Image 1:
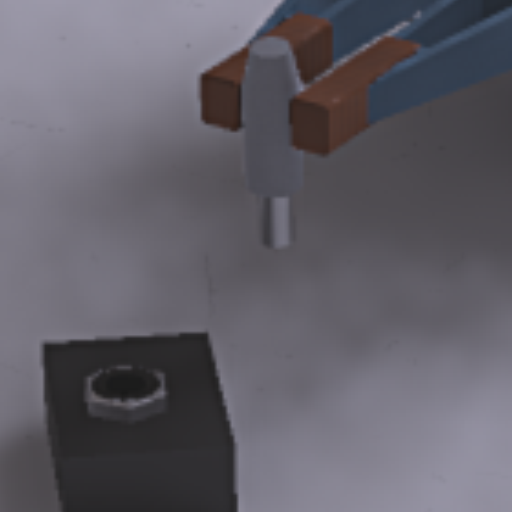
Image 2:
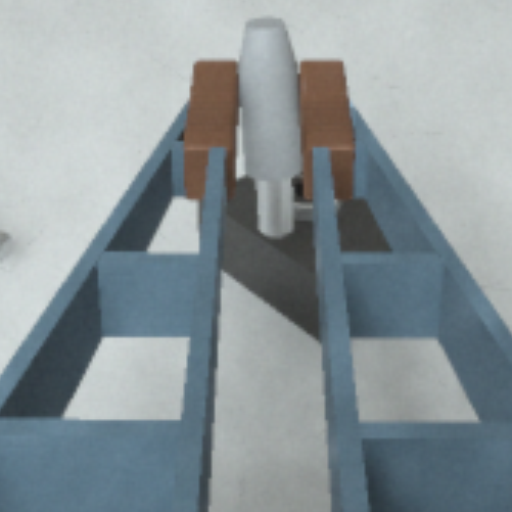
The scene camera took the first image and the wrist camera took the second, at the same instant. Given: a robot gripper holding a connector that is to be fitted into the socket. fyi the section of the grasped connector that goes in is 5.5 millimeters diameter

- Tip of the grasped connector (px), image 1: (276, 242)
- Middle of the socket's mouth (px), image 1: (125, 384)
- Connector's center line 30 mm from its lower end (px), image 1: (271, 73)
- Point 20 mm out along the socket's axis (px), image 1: (120, 265)
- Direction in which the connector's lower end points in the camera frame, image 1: [-0.04, 0.78, 0.62]
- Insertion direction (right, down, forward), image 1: [-0.04, 0.84, 0.53]
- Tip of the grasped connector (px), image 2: (276, 232)
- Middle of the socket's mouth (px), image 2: (309, 189)
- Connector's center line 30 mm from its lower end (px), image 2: (266, 52)
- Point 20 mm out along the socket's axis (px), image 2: (310, 93)
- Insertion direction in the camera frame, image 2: [0.01, 0.92, 0.40]
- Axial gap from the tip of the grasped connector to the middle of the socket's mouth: 12 mm
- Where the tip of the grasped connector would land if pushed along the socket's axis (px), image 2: (276, 293)
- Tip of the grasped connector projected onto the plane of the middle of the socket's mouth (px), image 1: (277, 310)
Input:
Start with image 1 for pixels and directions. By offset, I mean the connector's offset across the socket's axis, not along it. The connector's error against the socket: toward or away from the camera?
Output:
Away
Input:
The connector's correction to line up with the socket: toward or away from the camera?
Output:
Toward
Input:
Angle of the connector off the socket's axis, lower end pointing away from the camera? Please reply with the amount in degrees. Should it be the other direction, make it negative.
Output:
+6.2
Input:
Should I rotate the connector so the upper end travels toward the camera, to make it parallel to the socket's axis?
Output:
No
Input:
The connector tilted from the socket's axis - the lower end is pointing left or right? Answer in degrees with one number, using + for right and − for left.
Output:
+0.8
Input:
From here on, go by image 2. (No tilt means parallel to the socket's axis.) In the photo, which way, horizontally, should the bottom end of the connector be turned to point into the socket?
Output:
Left
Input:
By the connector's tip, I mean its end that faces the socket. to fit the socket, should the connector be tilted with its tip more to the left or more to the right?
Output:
left
